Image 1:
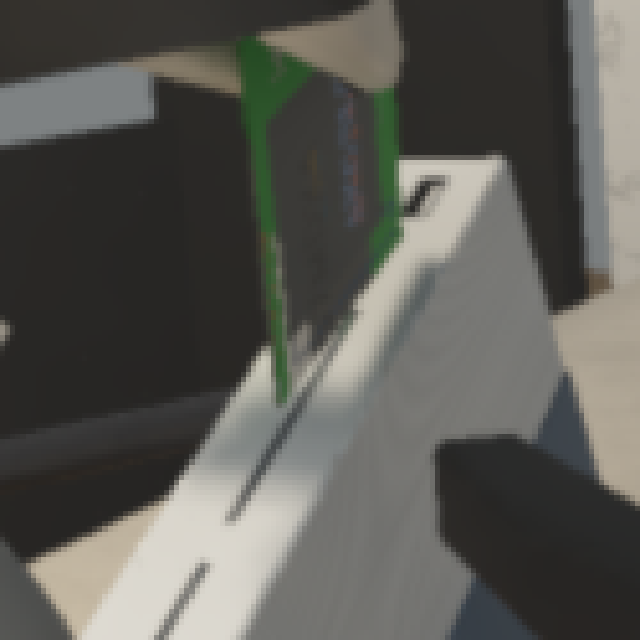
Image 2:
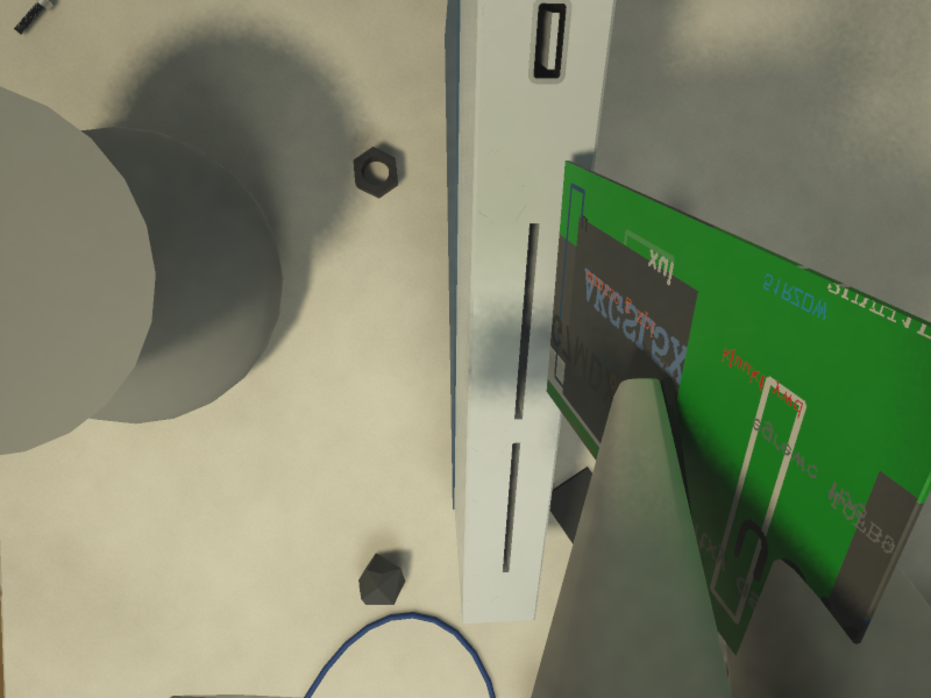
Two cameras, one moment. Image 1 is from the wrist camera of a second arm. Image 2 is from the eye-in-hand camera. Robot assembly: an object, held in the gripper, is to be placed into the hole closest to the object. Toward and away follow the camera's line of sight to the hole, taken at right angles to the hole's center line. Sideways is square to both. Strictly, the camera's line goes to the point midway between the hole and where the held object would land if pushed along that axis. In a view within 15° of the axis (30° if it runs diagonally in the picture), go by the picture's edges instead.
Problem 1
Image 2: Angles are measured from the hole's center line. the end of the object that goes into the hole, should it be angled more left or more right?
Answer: right

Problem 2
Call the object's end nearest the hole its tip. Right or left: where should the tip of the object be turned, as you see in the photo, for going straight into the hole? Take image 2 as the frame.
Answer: right

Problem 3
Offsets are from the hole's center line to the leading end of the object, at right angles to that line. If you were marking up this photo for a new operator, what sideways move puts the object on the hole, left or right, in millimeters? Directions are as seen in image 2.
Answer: Left, 10 mm

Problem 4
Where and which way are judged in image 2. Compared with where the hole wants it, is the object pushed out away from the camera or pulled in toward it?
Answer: Pulled in

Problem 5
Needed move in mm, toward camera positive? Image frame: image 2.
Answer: -13 mm
